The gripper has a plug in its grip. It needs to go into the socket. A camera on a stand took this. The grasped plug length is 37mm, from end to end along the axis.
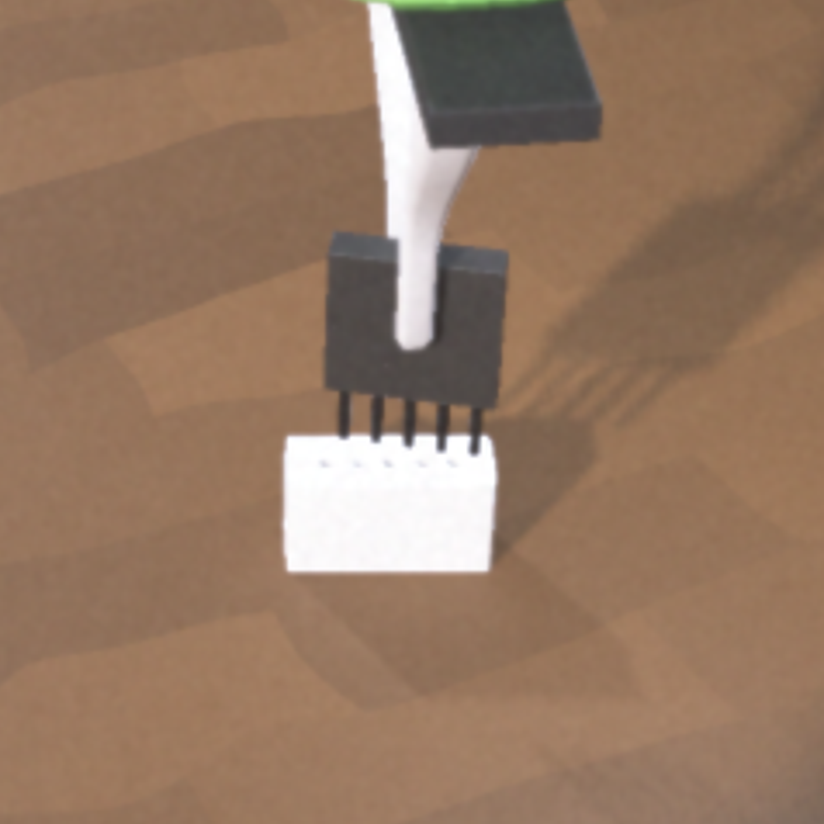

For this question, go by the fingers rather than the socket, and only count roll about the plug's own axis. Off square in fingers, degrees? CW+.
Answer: +17°

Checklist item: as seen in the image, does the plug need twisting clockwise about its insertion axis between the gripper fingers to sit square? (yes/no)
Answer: No

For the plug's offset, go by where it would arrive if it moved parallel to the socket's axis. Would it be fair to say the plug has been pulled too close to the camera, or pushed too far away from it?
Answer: pulled

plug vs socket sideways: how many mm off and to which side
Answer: 3 mm, right

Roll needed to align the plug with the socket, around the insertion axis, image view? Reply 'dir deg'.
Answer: ccw 12
